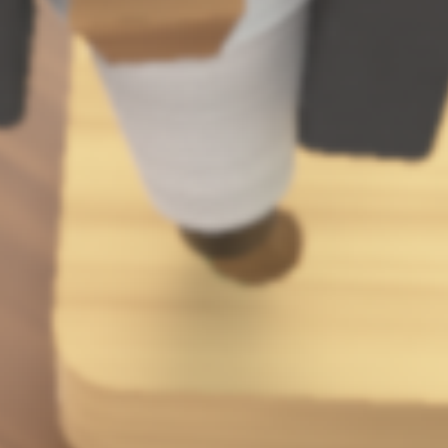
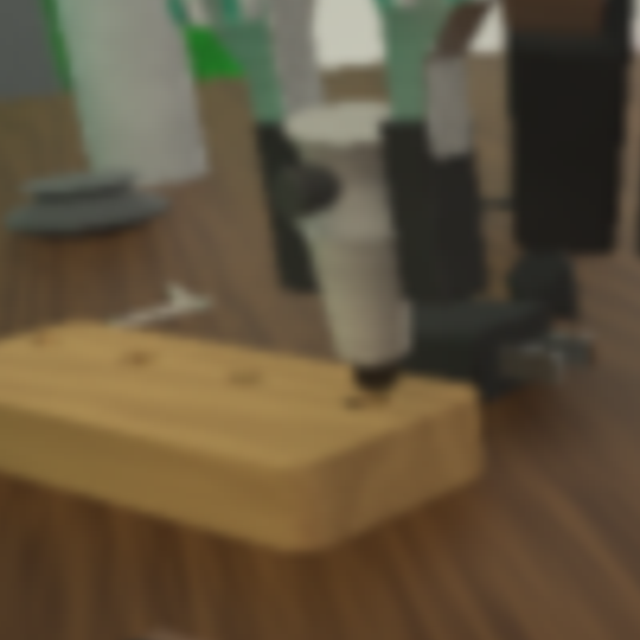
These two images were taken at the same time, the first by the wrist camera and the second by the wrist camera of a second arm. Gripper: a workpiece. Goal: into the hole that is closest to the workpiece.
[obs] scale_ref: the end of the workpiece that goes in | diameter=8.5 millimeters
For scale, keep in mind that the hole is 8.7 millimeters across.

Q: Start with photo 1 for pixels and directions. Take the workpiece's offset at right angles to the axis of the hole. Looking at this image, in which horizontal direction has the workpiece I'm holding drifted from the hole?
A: To the left.
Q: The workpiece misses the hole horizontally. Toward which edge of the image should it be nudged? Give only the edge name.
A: right
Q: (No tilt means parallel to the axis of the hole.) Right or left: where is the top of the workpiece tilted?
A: left
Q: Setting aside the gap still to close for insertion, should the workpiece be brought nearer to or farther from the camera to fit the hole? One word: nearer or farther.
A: farther
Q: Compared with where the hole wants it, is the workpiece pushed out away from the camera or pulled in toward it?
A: Pulled in
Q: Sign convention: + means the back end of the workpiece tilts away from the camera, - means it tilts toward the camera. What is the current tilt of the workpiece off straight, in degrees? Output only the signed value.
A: +5
